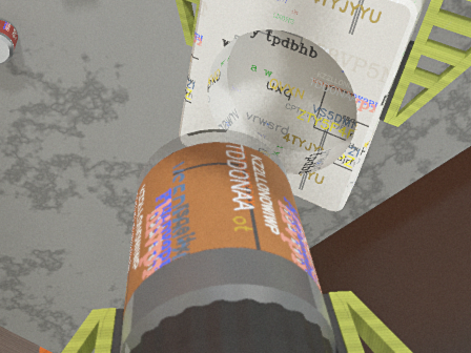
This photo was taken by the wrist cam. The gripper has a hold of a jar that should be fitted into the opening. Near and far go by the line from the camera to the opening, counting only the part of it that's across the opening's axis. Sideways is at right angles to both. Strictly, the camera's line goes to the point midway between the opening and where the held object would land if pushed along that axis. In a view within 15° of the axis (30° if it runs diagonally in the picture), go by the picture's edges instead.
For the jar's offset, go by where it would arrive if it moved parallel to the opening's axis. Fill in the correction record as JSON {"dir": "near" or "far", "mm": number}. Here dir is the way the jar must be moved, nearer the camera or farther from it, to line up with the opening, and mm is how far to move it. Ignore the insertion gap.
{"dir": "near", "mm": 6}
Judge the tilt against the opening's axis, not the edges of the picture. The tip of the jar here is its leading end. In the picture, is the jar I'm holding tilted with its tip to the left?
Yes
